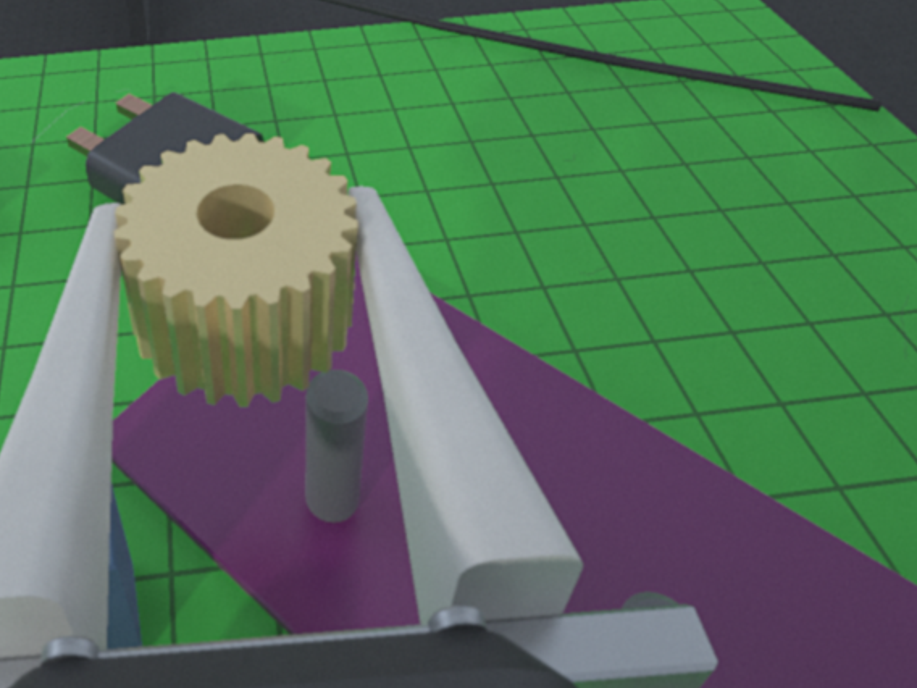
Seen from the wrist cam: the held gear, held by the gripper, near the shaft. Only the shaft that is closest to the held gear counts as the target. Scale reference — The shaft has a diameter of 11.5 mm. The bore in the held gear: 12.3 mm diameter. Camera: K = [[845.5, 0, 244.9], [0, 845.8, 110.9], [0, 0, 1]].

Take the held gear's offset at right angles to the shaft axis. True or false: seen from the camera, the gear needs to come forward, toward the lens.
True

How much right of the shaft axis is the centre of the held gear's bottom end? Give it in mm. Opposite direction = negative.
-16.9
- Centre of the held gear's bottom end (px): (242, 309)
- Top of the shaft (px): (337, 391)
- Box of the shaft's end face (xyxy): [314, 371, 360, 412]
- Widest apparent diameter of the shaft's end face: 47 px
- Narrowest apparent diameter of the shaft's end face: 40 px
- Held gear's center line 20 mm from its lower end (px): (236, 228)
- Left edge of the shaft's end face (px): (314, 391)
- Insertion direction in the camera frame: [0.04, 0.79, 0.62]
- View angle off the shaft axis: 34°
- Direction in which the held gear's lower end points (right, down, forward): [0.04, 0.79, 0.62]

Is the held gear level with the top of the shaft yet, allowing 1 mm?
No
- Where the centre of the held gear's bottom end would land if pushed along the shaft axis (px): (246, 380)
